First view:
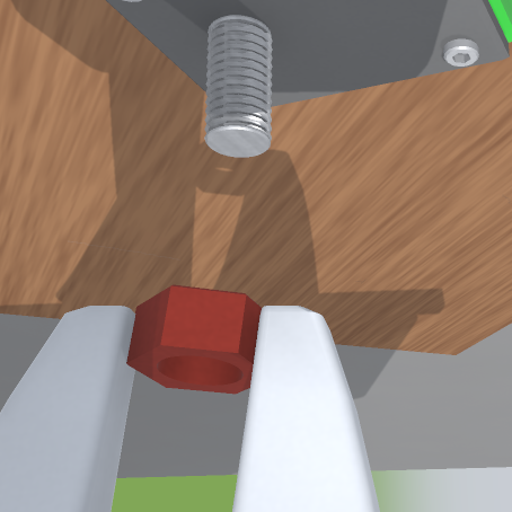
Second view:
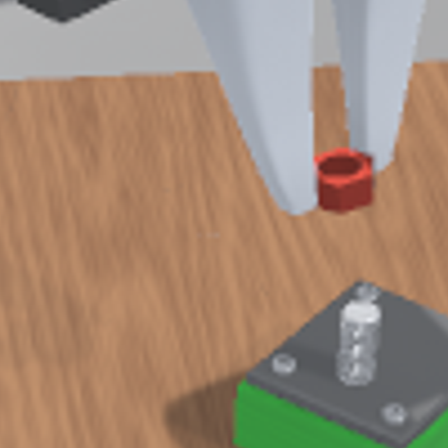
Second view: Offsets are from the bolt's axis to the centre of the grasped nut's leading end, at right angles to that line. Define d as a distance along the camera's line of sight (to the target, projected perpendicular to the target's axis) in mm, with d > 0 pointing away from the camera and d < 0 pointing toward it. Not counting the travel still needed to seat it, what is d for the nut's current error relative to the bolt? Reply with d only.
4.7

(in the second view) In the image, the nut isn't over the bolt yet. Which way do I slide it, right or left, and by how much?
Right, 5.8 mm

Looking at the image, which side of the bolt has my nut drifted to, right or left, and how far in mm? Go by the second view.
Left, 5.8 mm

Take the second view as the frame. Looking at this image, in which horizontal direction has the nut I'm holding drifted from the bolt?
To the left.

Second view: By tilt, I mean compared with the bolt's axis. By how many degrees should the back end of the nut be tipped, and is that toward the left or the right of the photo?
8°, toward the right.
